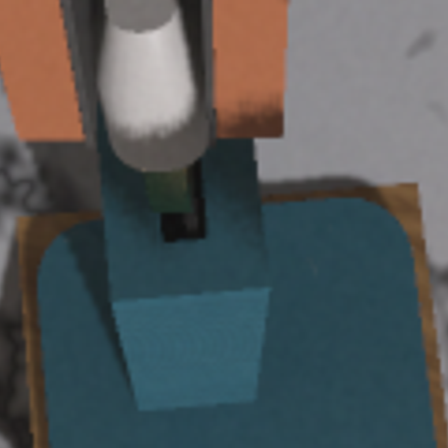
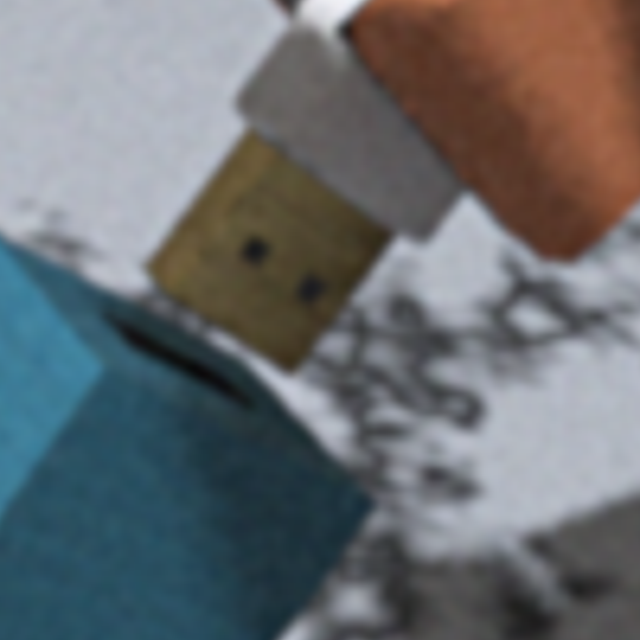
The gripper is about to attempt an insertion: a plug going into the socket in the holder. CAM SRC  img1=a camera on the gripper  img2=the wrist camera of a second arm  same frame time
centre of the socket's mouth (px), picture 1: [180, 187]
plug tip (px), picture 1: [172, 165]
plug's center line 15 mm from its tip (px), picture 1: [158, 83]
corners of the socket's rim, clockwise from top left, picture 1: [152, 137], [197, 133], [208, 238], [162, 243]
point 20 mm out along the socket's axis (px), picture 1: [174, 95]
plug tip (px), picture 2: [216, 325]
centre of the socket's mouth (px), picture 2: [180, 363]
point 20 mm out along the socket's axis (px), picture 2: [354, 113]
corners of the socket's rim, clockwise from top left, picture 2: [94, 307], [228, 375], [266, 417], [129, 349]
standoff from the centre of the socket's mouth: 3.1 mm
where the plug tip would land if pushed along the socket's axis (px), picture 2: [189, 364]
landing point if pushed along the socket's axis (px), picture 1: [173, 177]
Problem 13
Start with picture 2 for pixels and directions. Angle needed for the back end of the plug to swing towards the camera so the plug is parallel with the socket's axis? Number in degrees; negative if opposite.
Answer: +5
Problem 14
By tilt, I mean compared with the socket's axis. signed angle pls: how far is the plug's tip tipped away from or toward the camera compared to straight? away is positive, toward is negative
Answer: -5°
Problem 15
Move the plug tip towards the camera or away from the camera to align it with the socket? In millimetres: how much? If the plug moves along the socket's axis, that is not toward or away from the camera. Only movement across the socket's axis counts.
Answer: 1.3 mm towards
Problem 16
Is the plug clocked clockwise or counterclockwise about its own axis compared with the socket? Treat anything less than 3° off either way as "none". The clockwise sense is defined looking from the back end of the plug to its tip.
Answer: clockwise
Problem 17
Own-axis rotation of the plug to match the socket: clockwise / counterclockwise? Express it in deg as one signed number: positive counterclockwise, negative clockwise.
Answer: +6
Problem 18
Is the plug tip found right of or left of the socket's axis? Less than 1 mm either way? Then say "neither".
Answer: neither
